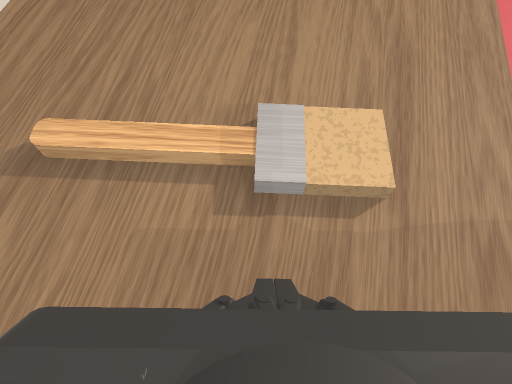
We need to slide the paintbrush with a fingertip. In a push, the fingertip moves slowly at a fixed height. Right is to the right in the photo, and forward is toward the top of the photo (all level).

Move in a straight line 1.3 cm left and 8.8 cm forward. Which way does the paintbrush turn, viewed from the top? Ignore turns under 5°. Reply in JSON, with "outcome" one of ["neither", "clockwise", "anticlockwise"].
{"outcome": "neither"}

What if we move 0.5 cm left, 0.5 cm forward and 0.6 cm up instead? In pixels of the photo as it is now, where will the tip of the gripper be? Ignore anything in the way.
(263, 273)

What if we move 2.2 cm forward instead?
(272, 242)

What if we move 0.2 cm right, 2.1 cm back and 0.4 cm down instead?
(279, 340)
